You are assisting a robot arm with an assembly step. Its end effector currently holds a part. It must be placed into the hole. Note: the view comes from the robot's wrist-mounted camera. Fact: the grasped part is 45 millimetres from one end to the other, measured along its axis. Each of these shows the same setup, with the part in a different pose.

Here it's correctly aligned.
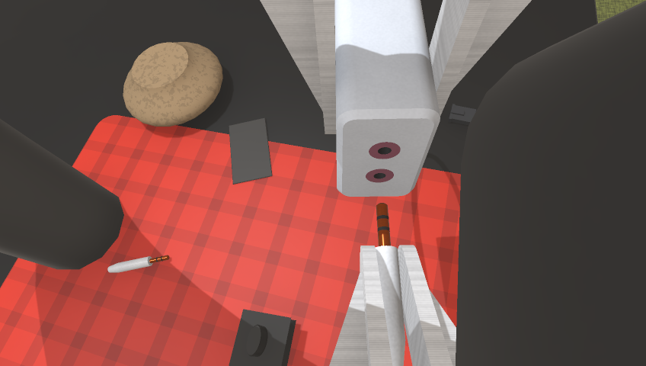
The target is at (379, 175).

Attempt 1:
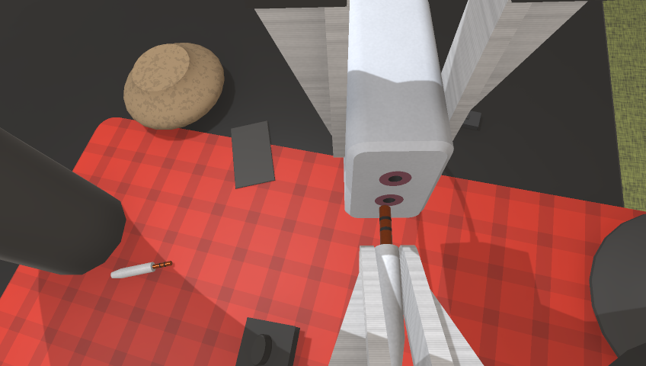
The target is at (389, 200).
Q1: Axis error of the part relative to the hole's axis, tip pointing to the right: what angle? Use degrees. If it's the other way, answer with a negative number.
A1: +1.3
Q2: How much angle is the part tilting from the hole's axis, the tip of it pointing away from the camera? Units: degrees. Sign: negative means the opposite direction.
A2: +8.2
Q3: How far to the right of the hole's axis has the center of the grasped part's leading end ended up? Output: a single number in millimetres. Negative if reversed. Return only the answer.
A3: -1.4
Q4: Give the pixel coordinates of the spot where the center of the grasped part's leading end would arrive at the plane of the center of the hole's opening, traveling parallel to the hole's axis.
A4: (384, 200)

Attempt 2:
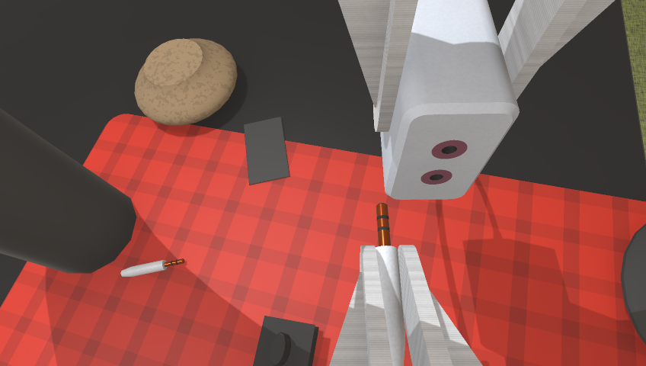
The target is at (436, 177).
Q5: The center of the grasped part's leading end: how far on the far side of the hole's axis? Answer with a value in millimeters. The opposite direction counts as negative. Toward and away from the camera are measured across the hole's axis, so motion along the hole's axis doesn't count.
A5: +4.7
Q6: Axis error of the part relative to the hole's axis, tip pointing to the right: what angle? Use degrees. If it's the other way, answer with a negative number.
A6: 0.0
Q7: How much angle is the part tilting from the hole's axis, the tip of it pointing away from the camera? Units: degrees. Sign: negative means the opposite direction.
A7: 0.0
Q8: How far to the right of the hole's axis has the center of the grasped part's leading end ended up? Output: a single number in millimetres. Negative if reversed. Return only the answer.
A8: -16.3
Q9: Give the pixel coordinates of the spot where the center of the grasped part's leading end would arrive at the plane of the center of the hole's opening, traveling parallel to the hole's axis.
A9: (380, 190)

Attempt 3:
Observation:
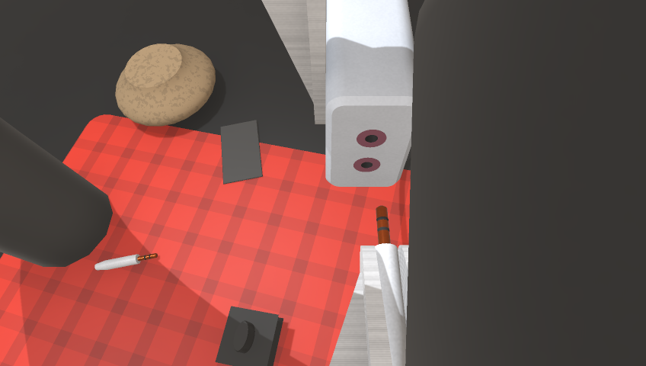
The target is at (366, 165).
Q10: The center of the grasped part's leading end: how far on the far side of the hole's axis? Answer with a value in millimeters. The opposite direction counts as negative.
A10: +0.6
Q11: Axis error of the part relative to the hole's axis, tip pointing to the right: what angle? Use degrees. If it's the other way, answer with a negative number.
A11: -0.6
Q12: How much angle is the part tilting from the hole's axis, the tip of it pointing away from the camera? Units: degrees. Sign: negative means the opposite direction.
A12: +7.5
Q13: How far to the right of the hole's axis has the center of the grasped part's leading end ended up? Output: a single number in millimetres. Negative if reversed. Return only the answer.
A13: +3.7
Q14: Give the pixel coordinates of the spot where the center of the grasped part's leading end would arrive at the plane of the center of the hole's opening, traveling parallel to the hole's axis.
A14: (378, 165)

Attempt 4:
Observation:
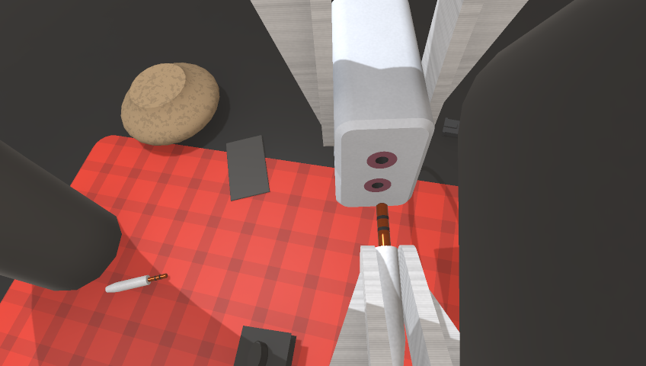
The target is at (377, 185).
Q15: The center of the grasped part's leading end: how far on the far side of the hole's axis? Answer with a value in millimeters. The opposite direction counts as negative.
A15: -3.7
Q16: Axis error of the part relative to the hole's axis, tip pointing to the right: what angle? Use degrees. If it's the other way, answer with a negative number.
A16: +1.8
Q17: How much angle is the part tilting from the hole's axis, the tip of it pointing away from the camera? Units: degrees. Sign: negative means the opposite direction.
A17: -2.4
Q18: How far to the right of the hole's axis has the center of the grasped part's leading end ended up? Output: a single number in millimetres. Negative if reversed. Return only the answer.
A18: +0.7
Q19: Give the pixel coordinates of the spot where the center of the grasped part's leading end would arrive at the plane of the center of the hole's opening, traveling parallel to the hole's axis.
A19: (379, 179)

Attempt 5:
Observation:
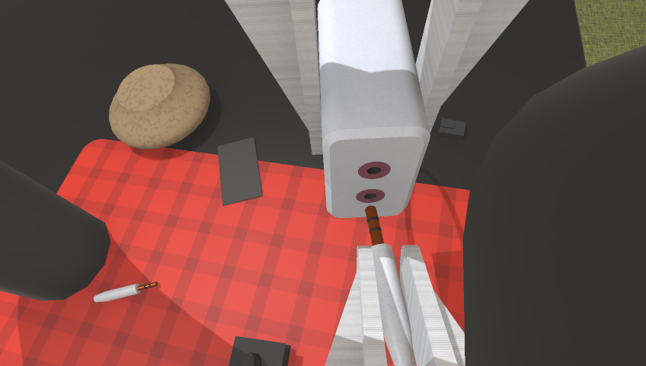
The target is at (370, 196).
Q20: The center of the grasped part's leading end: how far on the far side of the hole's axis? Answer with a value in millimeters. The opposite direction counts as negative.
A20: +3.3
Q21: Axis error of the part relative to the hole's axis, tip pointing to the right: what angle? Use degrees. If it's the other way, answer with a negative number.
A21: -5.7
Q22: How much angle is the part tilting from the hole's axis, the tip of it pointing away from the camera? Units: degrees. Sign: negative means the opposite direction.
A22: +4.6
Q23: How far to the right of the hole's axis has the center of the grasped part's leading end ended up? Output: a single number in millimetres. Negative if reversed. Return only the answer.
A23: -0.4
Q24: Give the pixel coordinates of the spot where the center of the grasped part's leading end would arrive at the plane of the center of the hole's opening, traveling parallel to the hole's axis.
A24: (369, 201)

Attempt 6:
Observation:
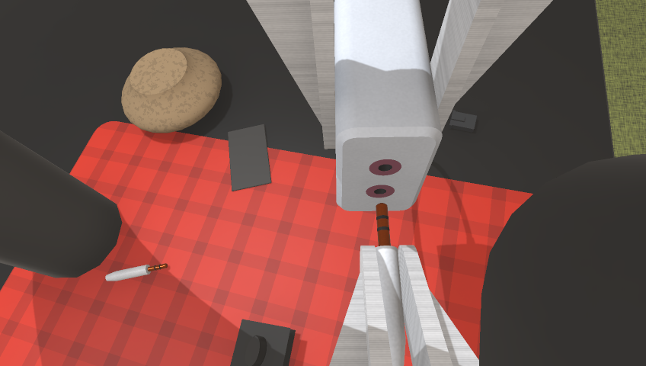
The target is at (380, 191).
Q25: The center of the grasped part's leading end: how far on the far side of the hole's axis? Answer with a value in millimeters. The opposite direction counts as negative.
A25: -0.1
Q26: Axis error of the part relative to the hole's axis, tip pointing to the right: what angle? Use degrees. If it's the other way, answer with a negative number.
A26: -0.1
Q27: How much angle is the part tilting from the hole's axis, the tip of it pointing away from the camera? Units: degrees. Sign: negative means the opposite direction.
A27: +0.3
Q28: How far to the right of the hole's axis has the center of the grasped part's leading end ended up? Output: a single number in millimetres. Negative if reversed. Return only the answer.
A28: +0.1
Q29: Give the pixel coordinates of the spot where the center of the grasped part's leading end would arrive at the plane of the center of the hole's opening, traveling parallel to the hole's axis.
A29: (380, 191)

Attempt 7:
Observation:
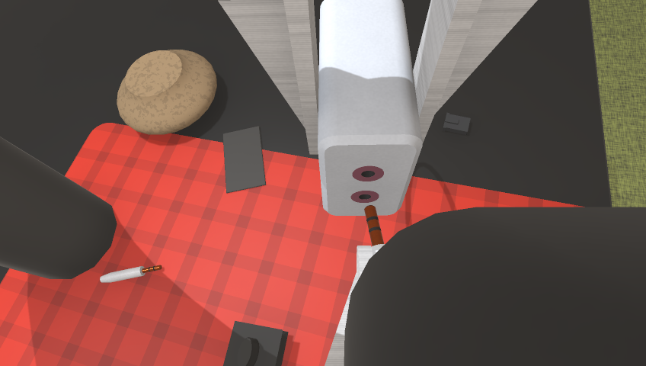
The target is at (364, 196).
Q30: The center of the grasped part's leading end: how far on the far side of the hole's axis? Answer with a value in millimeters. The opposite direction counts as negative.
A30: -0.1
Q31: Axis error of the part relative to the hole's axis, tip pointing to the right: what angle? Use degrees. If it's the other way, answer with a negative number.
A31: -8.4
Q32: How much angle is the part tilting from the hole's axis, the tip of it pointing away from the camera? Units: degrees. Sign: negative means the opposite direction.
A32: +5.5
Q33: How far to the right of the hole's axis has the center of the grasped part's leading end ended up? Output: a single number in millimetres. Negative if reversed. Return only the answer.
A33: +1.2
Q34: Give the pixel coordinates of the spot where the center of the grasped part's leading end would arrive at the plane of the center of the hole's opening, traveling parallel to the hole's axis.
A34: (368, 196)
